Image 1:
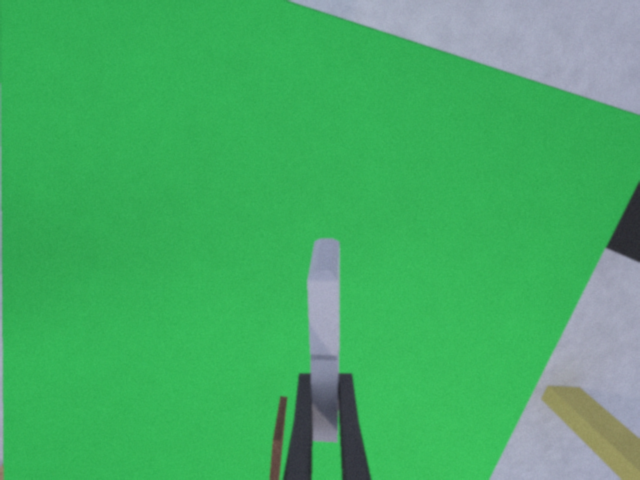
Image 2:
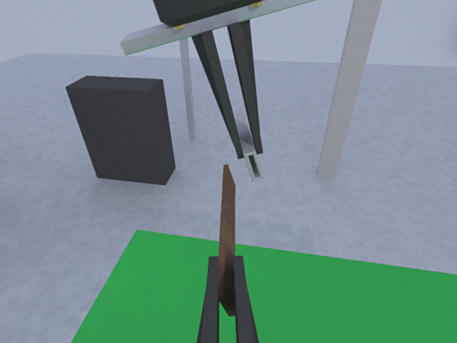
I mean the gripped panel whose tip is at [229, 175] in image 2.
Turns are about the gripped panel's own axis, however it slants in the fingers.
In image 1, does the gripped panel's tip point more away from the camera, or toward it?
Toward

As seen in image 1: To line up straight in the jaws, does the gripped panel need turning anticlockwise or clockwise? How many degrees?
15° anticlockwise

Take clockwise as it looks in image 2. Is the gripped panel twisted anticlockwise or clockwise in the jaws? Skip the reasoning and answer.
Anticlockwise
